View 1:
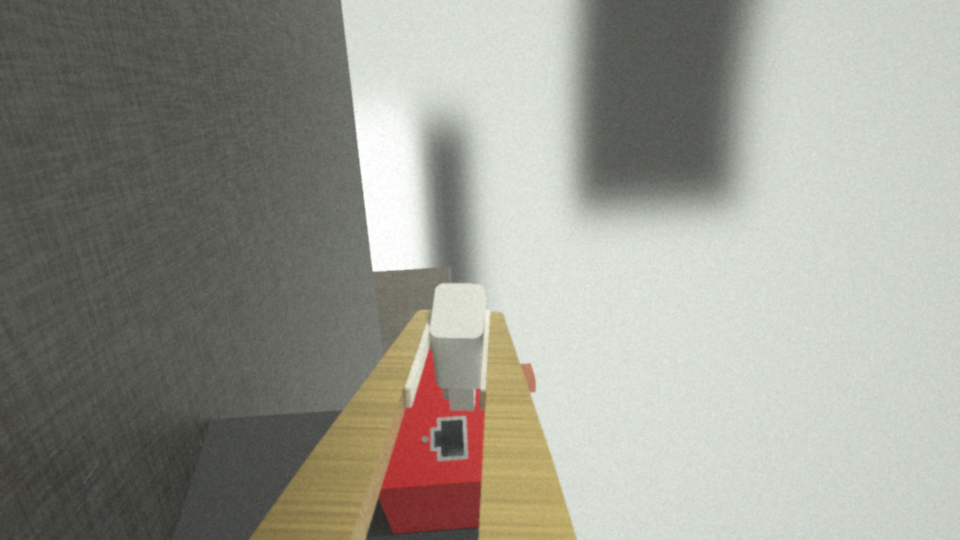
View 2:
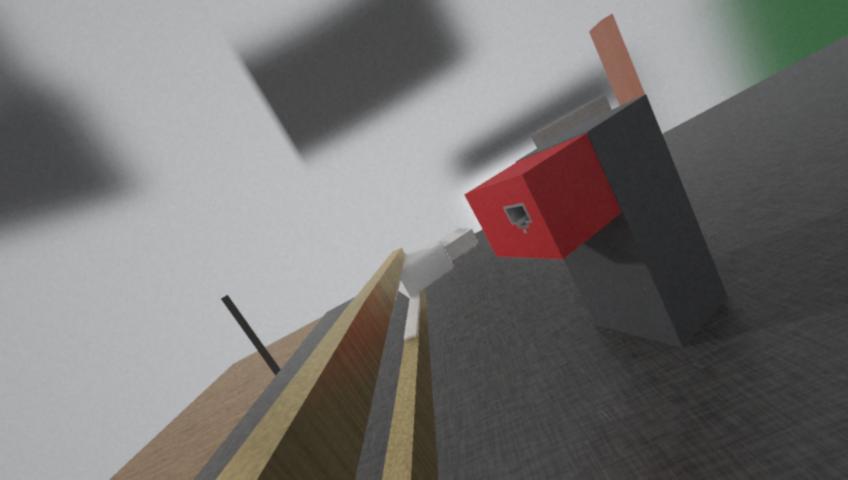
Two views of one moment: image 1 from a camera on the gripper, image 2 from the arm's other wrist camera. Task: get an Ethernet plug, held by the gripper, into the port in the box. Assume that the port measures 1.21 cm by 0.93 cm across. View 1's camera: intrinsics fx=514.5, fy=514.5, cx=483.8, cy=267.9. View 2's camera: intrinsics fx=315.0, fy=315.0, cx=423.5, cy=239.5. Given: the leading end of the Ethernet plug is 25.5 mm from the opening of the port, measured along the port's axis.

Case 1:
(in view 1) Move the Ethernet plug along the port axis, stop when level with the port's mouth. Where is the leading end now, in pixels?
(466, 434)
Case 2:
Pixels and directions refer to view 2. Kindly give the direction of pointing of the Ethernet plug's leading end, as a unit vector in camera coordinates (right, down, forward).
[0.80, -0.51, 0.30]
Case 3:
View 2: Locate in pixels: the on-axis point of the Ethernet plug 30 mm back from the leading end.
(409, 273)
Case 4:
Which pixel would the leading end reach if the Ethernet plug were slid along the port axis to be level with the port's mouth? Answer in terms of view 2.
(511, 205)
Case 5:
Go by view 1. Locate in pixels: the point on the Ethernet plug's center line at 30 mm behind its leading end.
(459, 325)
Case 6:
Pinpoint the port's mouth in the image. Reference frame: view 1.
(452, 437)
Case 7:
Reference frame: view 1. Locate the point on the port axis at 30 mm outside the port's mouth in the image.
(446, 387)
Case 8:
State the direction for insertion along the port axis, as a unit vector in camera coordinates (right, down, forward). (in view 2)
[0.80, -0.51, 0.31]
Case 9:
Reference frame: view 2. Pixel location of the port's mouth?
(517, 214)
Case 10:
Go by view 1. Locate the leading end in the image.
(463, 392)
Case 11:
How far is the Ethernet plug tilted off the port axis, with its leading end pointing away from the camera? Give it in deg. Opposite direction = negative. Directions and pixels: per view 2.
-1
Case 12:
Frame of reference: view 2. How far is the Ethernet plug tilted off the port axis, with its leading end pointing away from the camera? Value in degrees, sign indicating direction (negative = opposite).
-1
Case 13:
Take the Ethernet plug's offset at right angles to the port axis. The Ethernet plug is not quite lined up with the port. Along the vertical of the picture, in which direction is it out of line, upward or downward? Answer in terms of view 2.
Upward
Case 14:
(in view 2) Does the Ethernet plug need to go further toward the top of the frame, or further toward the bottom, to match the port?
Further toward the bottom
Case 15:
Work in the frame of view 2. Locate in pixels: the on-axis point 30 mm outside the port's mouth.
(466, 249)
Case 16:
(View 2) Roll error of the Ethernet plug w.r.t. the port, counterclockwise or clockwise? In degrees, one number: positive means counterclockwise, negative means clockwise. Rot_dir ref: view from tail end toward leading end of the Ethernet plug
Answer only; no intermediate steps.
-6
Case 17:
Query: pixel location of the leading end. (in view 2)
(468, 234)
